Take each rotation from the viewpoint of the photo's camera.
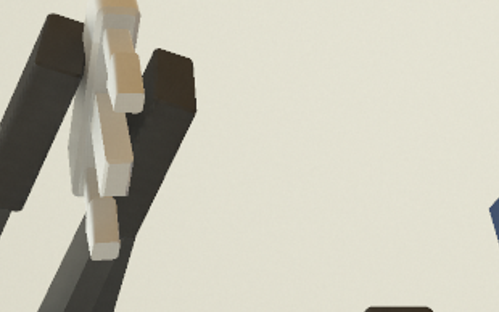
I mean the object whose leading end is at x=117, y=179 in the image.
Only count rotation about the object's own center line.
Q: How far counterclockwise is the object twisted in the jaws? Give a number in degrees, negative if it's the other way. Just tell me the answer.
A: 14
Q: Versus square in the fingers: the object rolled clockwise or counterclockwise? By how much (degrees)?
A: Counterclockwise, 14 degrees
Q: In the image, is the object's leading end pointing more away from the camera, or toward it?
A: Toward
